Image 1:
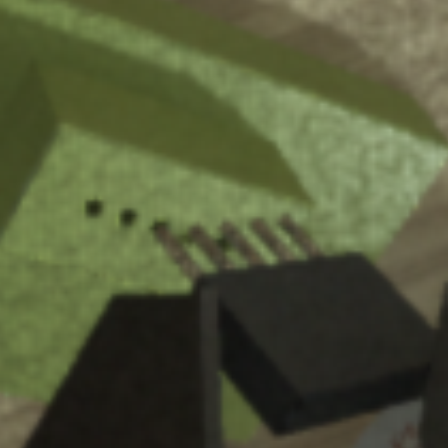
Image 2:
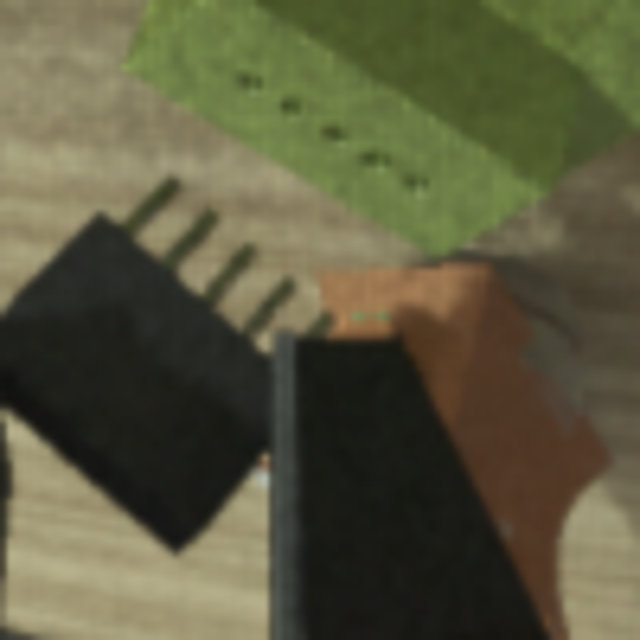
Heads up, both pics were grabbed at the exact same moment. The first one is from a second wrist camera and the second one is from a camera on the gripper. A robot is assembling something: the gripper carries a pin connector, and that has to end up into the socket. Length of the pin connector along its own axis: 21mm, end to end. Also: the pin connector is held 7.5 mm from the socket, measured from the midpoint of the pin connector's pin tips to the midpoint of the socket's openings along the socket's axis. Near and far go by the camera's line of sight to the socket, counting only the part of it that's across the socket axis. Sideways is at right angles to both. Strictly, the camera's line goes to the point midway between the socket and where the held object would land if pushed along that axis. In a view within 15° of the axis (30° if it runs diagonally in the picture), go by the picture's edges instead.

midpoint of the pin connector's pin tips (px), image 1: (224, 225)
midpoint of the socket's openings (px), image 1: (159, 228)
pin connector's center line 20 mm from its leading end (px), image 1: (369, 391)
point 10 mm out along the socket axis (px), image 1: (192, 297)
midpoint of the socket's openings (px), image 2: (335, 135)
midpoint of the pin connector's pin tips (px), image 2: (251, 250)
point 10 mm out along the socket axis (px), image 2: (296, 254)
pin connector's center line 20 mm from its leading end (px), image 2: (81, 443)
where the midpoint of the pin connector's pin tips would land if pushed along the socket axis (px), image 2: (281, 164)
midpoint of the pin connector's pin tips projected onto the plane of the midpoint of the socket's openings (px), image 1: (198, 176)

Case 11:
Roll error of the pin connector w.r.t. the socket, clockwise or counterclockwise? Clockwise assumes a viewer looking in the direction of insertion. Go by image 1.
counterclockwise

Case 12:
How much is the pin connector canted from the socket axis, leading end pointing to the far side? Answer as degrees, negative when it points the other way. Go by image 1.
-15

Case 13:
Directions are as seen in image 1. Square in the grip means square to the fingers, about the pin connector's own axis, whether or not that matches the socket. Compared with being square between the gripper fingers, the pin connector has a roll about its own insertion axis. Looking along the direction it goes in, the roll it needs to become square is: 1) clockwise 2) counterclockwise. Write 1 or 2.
2

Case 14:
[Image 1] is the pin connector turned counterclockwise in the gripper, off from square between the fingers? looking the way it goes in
no

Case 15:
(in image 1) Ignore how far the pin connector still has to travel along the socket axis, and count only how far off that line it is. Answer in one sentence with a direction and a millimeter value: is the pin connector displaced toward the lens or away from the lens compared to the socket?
It is displaced 3.4 mm toward the lens.

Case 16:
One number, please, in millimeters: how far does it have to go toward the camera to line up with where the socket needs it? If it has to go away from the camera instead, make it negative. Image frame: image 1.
-3.4 mm

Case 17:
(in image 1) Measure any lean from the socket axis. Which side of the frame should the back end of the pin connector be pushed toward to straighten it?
Left

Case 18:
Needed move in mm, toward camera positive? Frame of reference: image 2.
5.5 mm
